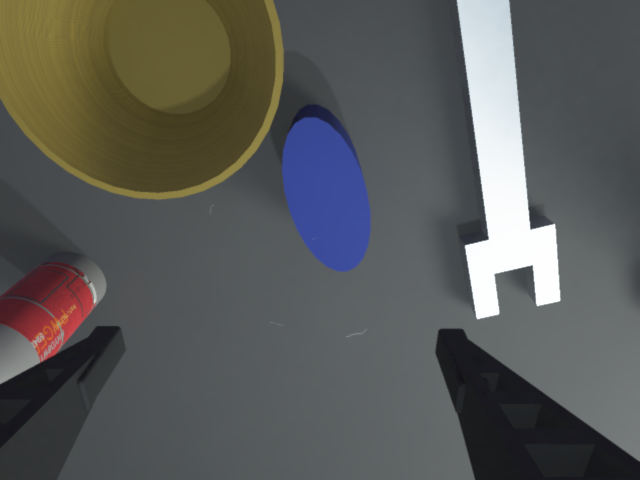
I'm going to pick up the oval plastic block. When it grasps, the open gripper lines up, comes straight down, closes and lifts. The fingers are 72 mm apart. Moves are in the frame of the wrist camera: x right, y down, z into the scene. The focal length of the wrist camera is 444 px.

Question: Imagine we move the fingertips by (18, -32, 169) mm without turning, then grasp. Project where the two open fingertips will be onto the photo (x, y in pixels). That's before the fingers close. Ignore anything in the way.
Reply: (275, 224) and (393, 225)

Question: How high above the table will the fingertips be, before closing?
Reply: 15 mm

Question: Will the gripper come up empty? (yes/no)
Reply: no

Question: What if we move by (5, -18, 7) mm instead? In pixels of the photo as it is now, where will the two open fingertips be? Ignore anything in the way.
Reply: (157, 260) and (447, 262)

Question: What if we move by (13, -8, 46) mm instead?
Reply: (222, 283) and (437, 284)

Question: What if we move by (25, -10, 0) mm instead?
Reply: (230, 295) and (542, 297)

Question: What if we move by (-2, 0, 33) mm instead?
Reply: (165, 314) and (400, 315)
